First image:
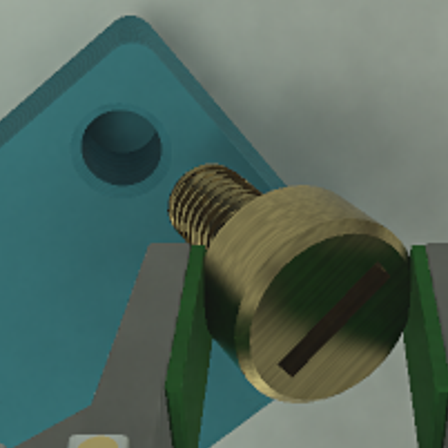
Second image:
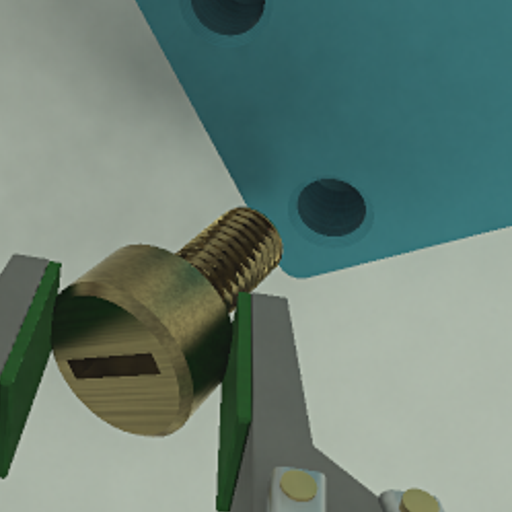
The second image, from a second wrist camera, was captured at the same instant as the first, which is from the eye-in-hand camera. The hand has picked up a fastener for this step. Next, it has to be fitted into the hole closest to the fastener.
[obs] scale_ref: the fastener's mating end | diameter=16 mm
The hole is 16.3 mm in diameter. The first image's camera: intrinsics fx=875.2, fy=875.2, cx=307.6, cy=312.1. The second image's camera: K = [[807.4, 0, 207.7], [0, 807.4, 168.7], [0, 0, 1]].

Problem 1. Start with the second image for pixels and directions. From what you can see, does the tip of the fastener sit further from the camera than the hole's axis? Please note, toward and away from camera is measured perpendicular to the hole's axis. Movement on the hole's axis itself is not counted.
No
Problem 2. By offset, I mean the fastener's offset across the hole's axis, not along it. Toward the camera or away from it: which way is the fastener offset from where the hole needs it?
Toward
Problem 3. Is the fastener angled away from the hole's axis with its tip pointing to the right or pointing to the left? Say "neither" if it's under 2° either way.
Right
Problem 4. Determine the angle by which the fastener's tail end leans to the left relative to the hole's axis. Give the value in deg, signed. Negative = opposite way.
18
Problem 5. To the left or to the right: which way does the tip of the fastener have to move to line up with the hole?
Right
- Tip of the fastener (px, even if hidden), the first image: [206, 202]
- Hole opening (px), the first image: [121, 152]
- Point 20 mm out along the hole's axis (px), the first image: [122, 188]
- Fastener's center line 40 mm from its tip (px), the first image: [308, 295]
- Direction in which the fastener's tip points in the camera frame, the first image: [-0.48, -0.45, 0.75]
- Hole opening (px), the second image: [330, 212]
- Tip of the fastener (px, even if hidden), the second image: [251, 238]
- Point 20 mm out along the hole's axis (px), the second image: [318, 263]
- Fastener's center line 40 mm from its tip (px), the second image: [140, 340]
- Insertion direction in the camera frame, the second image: [0.25, -0.49, 0.83]
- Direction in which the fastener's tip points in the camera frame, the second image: [0.53, -0.38, 0.76]
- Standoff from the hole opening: 22.3 mm
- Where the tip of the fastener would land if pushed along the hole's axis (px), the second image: [270, 185]
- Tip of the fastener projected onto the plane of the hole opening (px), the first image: [196, 161]
